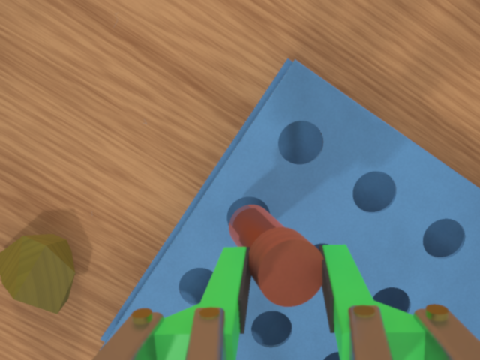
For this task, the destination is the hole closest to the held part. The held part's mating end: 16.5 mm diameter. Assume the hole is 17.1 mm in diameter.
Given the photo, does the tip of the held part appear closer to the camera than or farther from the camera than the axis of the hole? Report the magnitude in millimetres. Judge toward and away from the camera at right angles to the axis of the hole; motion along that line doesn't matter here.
Farther, 0.1 mm

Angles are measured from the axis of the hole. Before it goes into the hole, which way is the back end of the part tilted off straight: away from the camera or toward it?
The back end is tilted 2° toward the camera.

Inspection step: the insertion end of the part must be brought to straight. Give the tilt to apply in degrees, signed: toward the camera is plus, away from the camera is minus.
2°

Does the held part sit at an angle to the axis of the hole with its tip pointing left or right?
Left

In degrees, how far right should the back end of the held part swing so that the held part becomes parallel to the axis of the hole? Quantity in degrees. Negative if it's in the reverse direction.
-11

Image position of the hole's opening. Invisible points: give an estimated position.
[248, 217]

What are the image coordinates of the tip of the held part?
[249, 225]

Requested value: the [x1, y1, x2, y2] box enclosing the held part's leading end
[230, 206, 268, 244]

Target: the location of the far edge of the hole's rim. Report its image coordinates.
[251, 238]

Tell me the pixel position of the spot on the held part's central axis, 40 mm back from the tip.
[282, 262]

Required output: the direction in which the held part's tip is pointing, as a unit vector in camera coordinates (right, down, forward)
[-0.22, -0.18, 0.96]

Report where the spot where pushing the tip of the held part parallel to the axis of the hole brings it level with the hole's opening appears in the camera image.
[248, 217]

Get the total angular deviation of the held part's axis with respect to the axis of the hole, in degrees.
12 degrees
